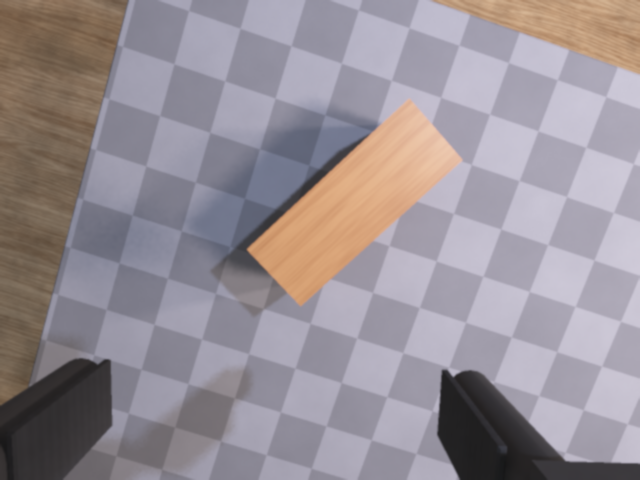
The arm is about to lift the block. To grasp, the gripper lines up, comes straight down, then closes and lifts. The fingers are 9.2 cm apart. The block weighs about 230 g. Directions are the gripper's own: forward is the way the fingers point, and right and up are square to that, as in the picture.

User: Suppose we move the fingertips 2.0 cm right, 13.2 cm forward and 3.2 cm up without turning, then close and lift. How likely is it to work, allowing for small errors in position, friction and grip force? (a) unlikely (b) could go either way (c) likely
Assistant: a

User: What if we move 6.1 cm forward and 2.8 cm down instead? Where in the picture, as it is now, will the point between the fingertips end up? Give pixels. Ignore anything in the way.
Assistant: [289, 385]

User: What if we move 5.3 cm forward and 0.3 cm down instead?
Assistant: [290, 338]

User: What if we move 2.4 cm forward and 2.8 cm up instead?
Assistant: [286, 282]
